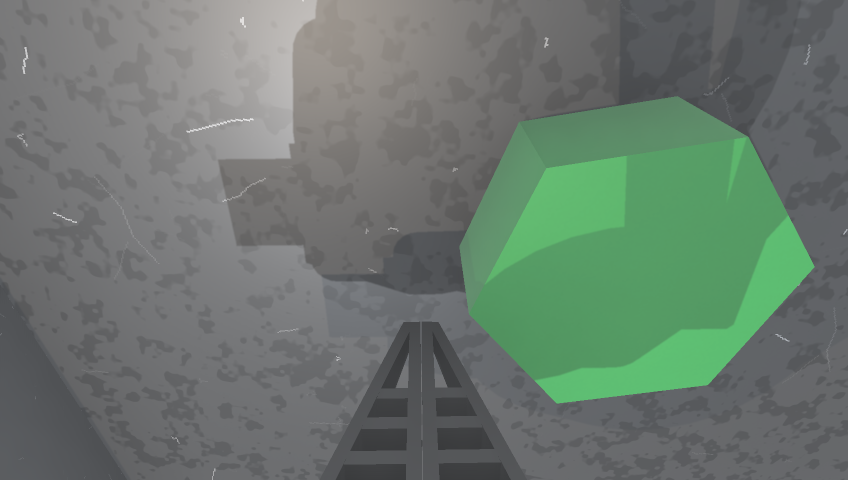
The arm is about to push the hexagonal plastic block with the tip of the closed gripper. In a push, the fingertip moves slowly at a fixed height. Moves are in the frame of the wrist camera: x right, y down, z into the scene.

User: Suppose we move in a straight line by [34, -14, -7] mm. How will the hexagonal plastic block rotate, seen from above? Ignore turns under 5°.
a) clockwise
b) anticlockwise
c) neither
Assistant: c

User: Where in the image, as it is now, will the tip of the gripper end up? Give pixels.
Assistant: [560, 279]

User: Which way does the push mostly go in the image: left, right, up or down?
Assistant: right

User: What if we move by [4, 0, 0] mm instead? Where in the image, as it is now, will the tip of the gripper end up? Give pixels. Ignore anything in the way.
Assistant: [436, 329]

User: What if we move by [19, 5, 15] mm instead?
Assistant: [485, 336]
